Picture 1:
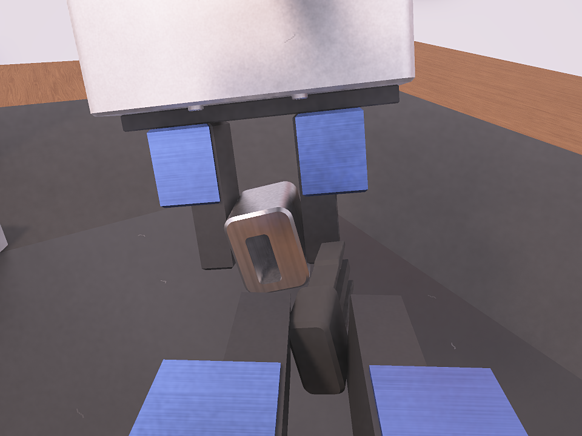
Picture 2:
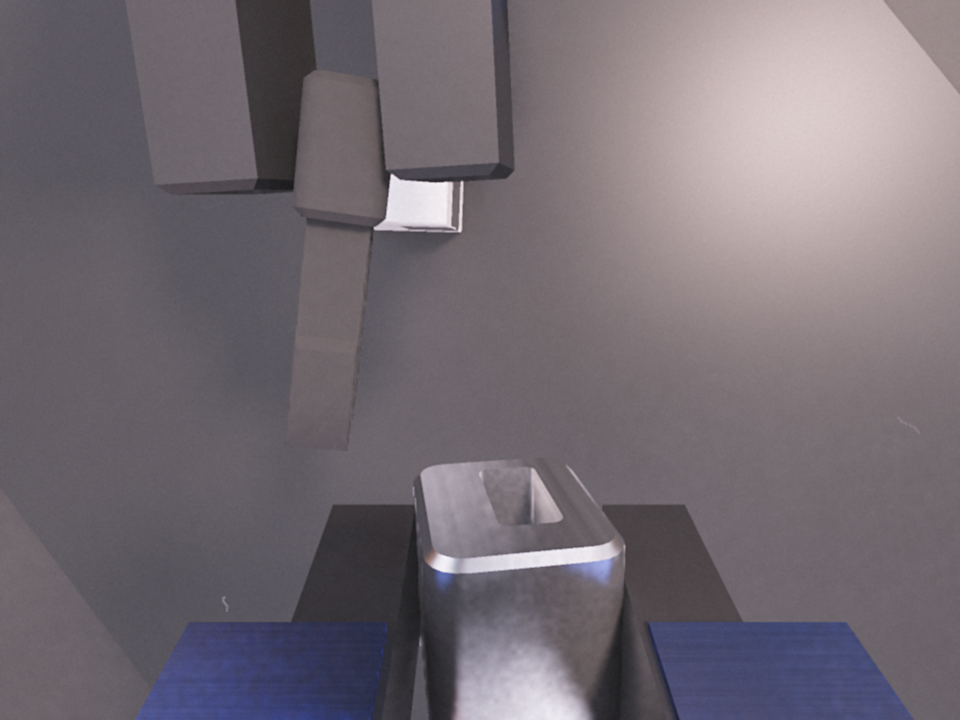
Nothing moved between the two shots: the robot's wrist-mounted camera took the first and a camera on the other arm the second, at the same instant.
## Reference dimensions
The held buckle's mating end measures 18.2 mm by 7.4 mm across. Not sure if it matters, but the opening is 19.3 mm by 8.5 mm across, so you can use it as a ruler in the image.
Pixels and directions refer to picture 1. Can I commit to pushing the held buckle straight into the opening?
Not yet. Tilt the held buckle's tail end 9 deg right and 4 deg closer to the camera, pivoting on its leading end. Shift the held buckle 24.8 mm left and 7.6 mm farther from the camera. Then guide it straight in.

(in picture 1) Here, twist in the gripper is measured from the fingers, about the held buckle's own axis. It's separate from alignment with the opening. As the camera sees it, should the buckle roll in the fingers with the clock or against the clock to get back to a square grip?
with the clock

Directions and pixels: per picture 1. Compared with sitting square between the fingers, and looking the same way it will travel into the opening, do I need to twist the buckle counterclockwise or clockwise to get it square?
clockwise

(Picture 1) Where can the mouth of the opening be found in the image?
[263, 260]

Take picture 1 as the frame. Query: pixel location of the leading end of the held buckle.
[337, 264]

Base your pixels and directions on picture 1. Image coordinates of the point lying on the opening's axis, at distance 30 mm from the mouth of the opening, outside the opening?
[250, 311]

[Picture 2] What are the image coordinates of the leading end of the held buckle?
[322, 428]

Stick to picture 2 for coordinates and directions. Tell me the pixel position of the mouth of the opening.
[517, 493]

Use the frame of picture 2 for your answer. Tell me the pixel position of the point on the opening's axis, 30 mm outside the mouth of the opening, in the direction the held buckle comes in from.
[515, 276]

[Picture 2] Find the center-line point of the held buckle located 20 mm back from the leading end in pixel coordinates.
[337, 277]

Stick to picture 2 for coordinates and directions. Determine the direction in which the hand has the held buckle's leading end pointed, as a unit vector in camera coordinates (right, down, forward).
[-0.14, 0.97, 0.18]

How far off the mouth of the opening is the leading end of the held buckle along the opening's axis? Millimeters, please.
10.8 mm

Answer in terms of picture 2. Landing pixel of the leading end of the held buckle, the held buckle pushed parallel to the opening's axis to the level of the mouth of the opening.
[328, 504]

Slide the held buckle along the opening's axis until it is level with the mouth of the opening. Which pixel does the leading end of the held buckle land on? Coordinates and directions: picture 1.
[336, 248]
